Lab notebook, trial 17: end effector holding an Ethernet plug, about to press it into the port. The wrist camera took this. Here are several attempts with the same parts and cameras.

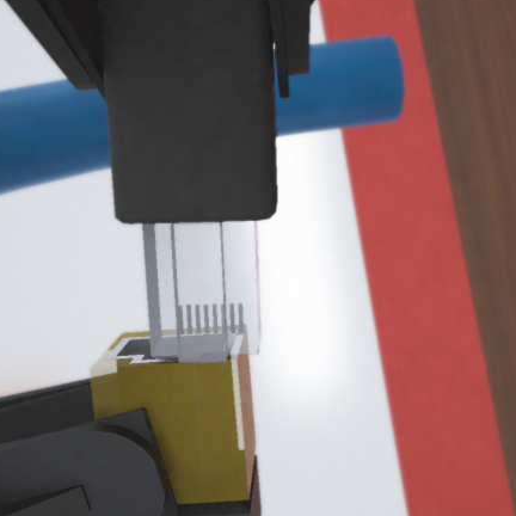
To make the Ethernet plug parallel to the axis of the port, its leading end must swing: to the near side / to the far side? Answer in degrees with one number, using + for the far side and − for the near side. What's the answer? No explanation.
-4
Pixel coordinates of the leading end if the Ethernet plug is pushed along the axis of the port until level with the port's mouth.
(209, 351)

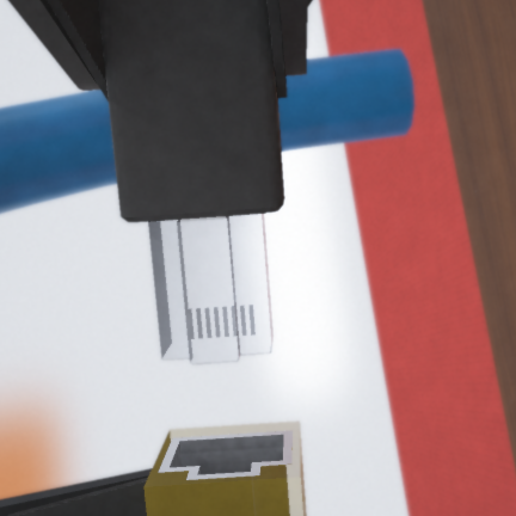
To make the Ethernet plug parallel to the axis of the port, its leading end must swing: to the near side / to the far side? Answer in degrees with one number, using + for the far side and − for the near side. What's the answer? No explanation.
0
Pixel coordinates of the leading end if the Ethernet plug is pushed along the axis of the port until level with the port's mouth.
(228, 450)

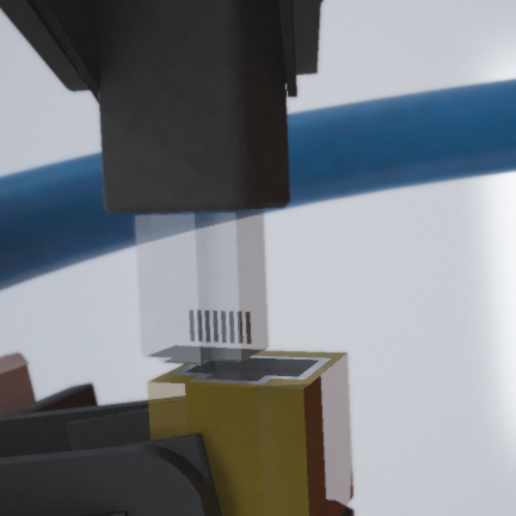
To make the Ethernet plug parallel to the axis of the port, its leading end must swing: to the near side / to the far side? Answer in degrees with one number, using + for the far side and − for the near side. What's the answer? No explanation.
0
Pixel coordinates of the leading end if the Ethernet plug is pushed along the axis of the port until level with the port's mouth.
(206, 363)

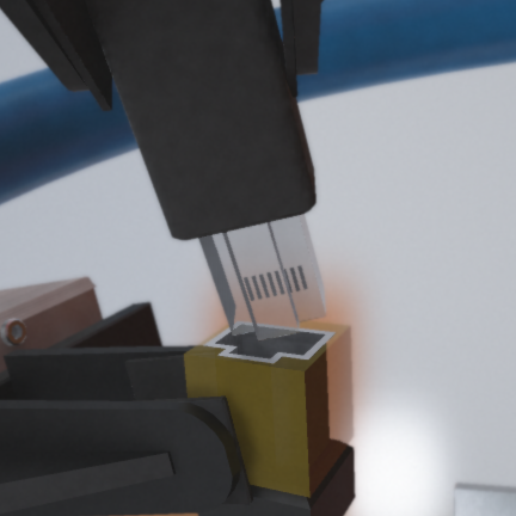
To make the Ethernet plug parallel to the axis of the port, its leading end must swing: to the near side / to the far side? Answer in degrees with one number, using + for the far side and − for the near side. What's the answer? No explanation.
-13
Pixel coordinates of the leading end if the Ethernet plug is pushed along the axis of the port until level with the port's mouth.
(281, 340)

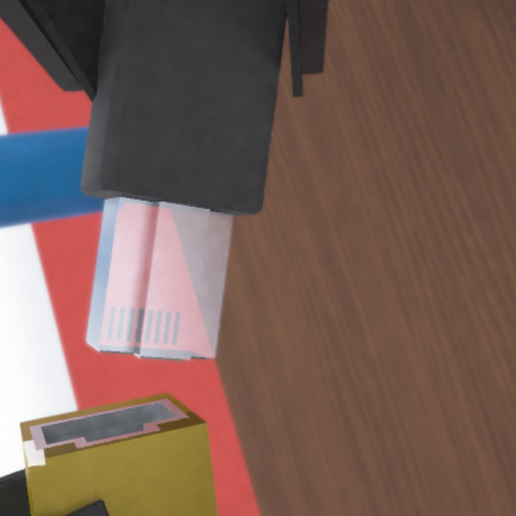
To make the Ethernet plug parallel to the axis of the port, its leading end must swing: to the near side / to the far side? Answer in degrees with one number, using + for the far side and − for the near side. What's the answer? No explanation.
2
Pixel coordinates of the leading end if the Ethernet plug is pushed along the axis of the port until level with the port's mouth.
(156, 411)

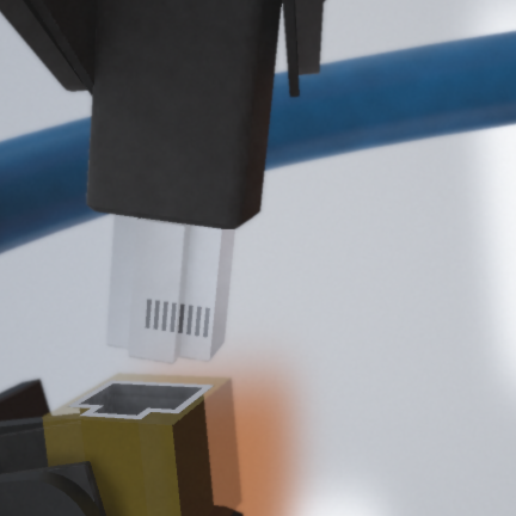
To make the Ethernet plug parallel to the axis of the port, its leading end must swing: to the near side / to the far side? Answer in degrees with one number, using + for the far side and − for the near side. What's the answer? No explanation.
-5
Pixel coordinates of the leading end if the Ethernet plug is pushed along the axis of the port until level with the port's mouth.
(172, 399)

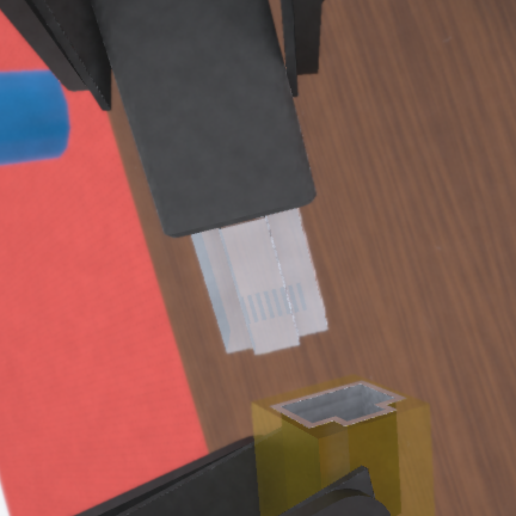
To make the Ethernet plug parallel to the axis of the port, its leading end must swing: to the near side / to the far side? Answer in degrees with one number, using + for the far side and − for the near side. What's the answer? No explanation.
-9
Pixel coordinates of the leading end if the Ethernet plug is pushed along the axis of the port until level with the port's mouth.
(284, 417)

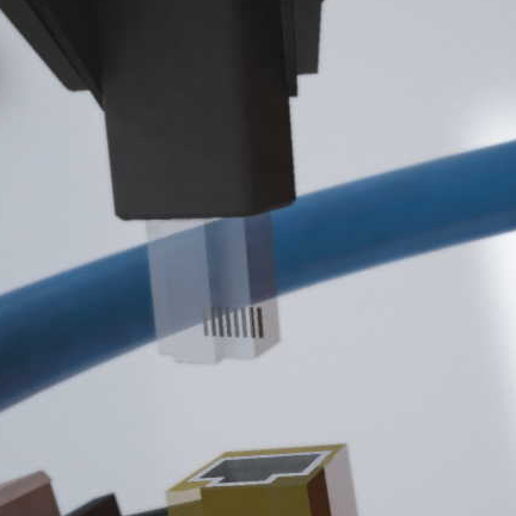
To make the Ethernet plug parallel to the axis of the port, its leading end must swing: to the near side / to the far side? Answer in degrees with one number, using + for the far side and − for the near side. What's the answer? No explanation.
-11
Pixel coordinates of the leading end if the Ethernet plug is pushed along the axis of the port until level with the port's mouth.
(238, 475)
